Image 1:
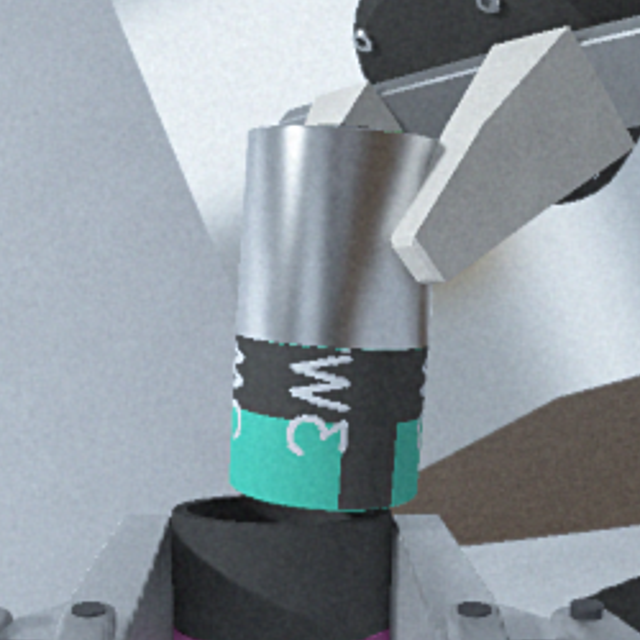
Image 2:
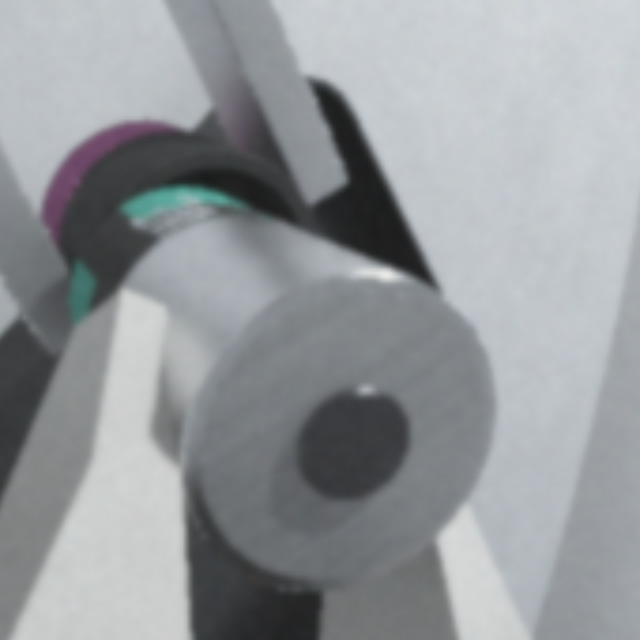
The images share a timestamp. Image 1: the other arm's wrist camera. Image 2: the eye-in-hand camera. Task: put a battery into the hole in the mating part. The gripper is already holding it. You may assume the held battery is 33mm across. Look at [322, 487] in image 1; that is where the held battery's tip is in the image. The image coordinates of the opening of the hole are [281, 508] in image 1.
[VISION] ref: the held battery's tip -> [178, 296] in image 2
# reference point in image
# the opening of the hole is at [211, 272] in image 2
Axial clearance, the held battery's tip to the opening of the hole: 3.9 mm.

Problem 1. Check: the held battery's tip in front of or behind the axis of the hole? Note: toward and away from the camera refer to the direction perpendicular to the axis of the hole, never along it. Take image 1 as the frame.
In front
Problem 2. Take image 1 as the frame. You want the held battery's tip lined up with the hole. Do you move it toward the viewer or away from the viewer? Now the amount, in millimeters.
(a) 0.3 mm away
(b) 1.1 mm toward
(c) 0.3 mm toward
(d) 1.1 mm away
d
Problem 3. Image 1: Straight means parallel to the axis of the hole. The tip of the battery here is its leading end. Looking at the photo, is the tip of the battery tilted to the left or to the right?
To the left.
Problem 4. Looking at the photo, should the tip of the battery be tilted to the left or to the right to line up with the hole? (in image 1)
To the right.
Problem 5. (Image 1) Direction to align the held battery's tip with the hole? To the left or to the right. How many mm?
Left, 7.2 mm
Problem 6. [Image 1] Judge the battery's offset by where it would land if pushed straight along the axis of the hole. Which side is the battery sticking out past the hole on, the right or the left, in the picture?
right
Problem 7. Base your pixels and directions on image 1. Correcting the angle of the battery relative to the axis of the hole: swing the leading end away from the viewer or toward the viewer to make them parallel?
Toward
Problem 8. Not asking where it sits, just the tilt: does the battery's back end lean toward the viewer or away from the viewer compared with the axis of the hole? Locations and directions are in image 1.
Toward
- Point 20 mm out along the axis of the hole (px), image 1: [281, 395]
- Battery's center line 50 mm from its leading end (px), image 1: [340, 199]
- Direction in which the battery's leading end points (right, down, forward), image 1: [-0.06, 0.98, 0.16]
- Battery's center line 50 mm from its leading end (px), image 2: [306, 405]
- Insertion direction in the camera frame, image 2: [-0.44, -0.09, 0.89]
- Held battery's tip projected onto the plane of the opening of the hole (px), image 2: [169, 289]
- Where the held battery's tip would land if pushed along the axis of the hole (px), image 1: [322, 508]
